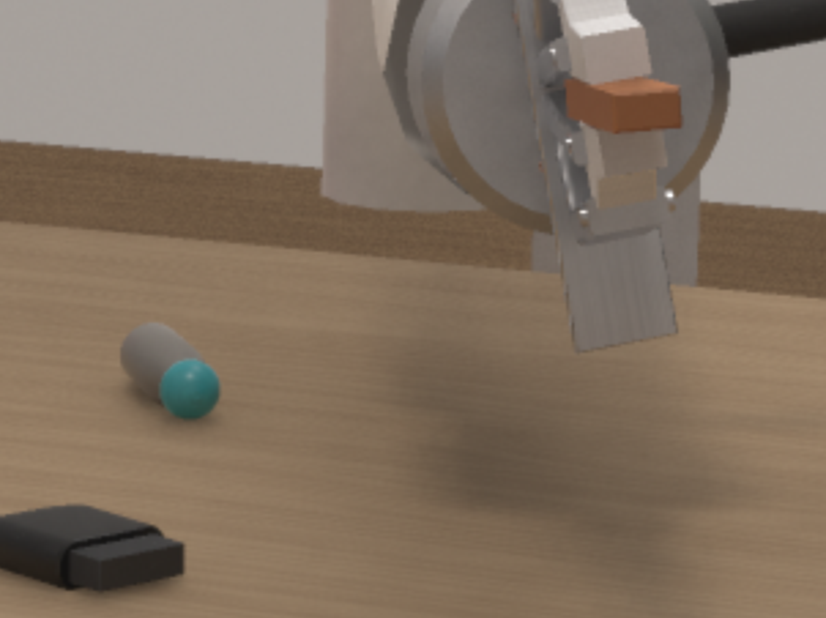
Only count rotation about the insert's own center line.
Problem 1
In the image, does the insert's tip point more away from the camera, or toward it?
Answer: toward
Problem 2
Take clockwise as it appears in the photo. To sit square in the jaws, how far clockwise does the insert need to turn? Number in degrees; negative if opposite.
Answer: -6
